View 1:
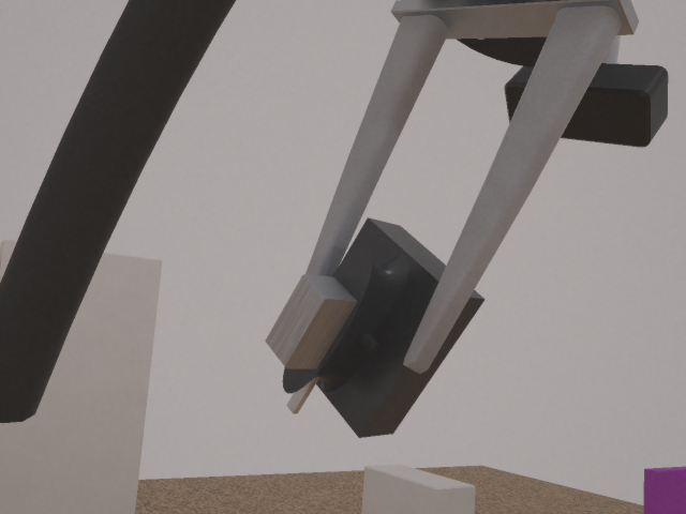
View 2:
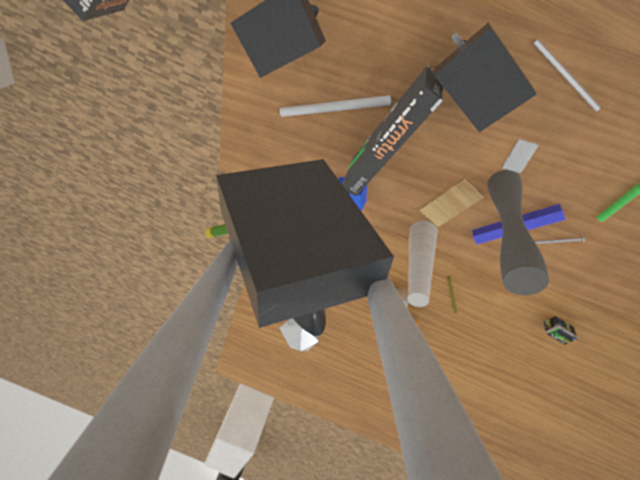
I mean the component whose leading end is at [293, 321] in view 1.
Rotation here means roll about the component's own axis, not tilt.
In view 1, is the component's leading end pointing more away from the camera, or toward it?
Toward

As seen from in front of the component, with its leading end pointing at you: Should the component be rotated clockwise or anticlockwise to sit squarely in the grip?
Anticlockwise

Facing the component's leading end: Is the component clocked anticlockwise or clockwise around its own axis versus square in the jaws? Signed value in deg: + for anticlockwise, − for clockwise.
-23

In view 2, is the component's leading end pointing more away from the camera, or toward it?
Away
